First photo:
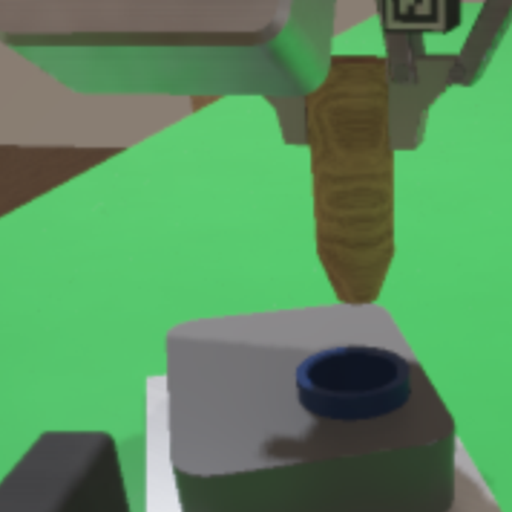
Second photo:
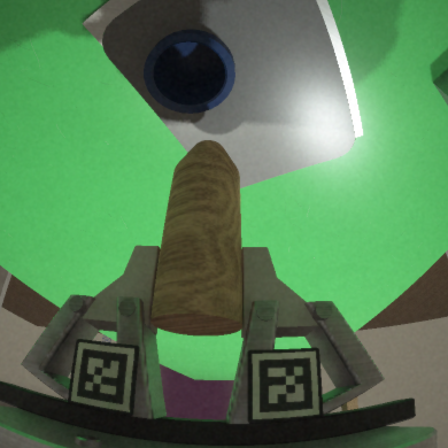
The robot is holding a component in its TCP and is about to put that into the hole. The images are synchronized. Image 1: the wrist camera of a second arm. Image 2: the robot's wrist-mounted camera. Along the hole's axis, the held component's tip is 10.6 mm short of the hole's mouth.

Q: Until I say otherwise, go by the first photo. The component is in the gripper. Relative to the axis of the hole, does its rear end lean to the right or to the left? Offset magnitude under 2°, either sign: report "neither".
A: neither
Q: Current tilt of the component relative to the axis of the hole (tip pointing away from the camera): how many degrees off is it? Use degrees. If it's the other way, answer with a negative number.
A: -2
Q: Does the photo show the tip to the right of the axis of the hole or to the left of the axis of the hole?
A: Right
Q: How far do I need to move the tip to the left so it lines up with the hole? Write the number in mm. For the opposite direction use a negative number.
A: 3
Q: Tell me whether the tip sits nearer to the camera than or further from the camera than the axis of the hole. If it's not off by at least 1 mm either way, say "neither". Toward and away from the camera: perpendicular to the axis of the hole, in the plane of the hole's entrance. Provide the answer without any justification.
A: Further
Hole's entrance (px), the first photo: (353, 370)
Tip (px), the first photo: (357, 297)
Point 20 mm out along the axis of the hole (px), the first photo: (349, 305)
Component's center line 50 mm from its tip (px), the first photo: (351, 128)
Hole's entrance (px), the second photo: (188, 75)
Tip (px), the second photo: (208, 152)
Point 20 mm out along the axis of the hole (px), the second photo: (181, 98)
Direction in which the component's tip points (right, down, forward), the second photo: [0.03, -0.87, 0.49]
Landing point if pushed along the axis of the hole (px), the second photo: (209, 138)
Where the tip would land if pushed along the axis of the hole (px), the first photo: (359, 328)
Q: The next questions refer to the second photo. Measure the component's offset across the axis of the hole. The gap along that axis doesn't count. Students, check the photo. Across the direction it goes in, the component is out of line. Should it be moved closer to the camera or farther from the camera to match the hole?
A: Closer
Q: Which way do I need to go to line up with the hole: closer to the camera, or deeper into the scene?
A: Closer to the camera.
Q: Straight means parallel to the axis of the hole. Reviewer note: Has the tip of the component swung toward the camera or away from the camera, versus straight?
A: The tip has swung 2° toward the camera.
